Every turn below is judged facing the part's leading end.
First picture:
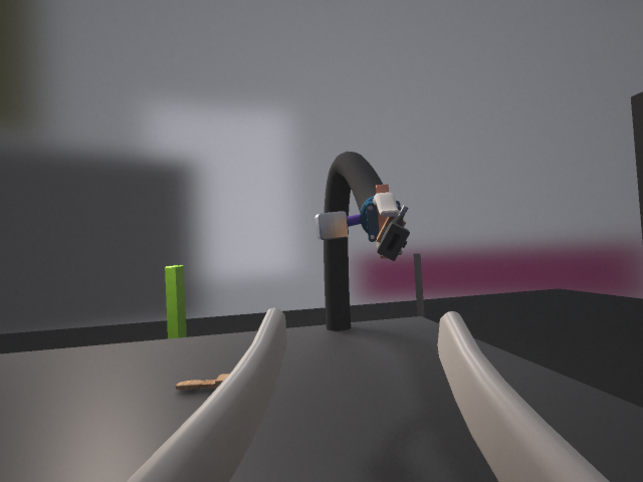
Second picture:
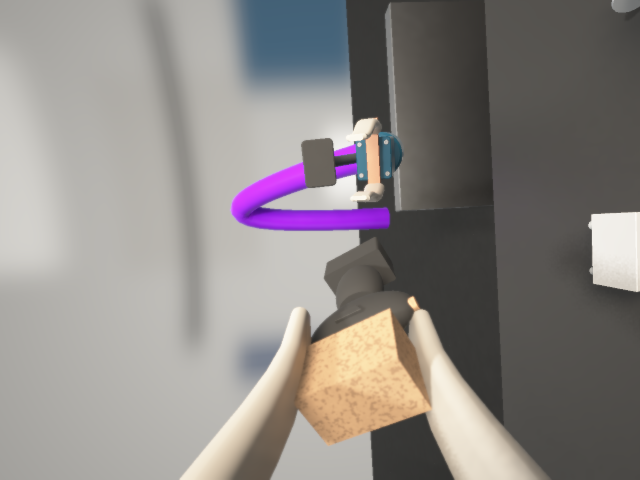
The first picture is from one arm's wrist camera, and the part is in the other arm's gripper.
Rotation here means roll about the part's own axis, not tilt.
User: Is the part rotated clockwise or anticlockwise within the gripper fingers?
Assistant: clockwise
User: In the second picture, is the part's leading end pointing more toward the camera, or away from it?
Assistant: away
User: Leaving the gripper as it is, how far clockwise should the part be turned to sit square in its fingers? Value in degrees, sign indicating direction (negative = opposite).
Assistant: -31
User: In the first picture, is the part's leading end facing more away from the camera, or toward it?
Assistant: toward
